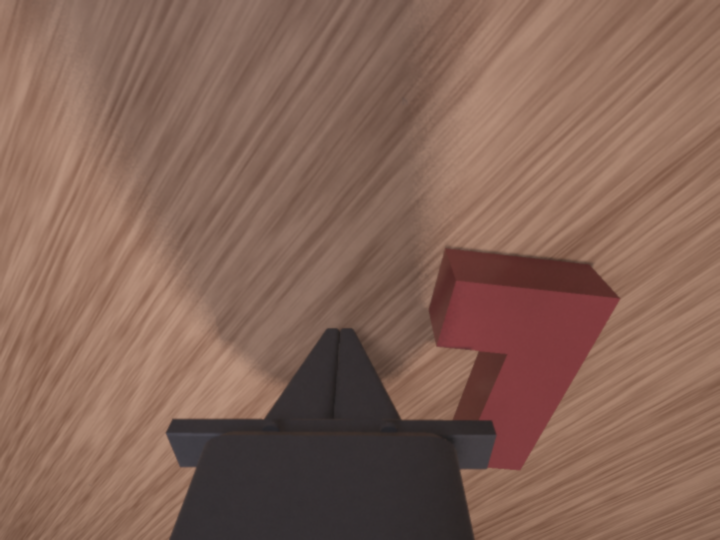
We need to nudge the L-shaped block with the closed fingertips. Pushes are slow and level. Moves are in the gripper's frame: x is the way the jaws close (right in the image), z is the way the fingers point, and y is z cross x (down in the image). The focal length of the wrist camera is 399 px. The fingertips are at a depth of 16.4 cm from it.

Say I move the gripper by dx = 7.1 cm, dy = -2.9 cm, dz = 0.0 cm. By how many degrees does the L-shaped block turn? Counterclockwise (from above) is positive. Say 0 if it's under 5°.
-42
